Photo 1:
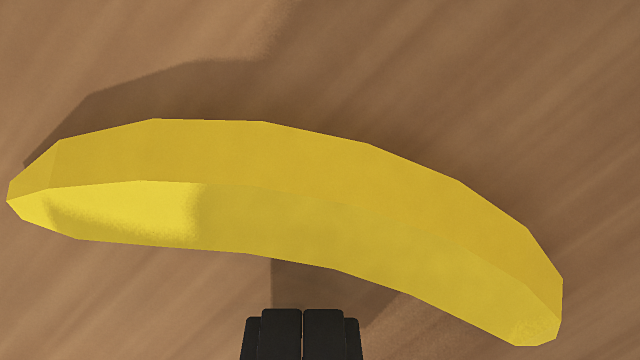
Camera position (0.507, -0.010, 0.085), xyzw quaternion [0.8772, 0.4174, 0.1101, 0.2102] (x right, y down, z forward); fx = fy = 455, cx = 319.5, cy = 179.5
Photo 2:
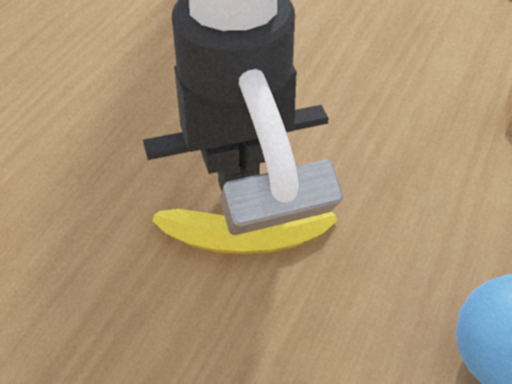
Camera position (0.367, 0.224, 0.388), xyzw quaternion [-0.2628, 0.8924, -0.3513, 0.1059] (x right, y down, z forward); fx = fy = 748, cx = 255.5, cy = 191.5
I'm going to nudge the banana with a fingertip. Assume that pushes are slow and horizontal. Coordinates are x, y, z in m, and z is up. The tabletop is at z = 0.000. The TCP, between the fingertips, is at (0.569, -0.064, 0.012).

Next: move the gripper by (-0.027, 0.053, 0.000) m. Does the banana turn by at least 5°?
Yes
